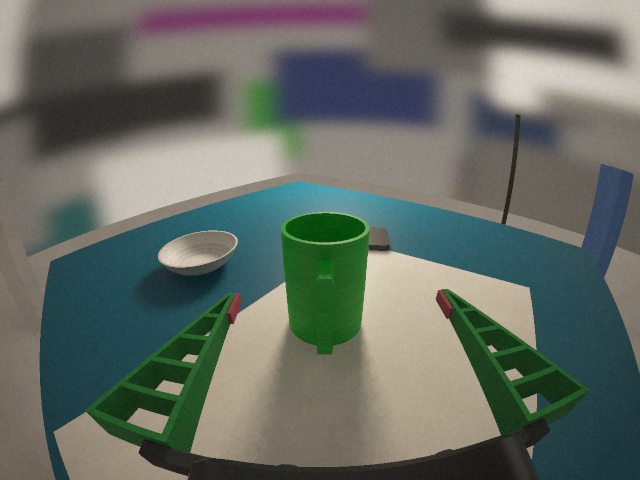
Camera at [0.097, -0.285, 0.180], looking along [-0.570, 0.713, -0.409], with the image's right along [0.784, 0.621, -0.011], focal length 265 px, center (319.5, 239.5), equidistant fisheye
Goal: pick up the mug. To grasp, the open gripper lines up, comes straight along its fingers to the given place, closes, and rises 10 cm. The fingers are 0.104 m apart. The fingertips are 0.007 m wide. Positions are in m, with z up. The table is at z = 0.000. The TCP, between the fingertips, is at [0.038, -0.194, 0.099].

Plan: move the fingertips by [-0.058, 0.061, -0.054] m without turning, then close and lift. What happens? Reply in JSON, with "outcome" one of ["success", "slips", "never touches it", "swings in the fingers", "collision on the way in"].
{"outcome": "success"}
